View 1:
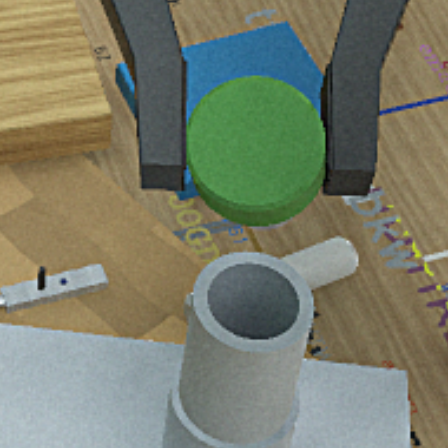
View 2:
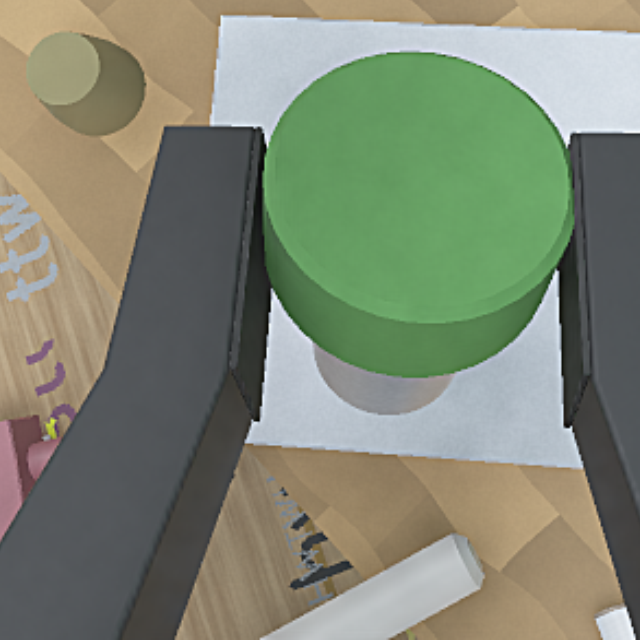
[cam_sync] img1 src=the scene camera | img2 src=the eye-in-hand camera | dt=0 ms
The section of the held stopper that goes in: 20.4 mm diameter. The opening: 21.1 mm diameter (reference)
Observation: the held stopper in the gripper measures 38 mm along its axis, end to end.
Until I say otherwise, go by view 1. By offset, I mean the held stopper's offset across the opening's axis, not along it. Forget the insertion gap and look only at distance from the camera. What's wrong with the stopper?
Too far from the camera.
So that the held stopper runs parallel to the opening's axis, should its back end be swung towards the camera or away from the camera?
away
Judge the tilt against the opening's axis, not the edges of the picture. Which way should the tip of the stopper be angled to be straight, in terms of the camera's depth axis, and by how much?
Toward the camera, 26°
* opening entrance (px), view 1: [253, 300]
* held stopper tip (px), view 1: [263, 191]
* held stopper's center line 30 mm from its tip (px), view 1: [256, 153]
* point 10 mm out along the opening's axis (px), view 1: [258, 274]
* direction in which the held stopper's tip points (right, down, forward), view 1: [0.17, 0.39, 0.90]
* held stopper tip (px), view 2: [387, 343]
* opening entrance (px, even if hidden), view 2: [406, 256]
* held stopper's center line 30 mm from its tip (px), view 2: [414, 217]
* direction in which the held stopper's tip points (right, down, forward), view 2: [-0.11, 0.56, 0.82]
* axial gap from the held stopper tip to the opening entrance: 24.7 mm
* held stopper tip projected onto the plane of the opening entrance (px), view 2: [406, 341]
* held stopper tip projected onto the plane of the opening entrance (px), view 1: [250, 259]
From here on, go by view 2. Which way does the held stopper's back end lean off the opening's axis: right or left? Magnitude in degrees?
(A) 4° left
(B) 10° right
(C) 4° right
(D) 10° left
B
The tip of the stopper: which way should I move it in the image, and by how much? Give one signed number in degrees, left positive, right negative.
-10°
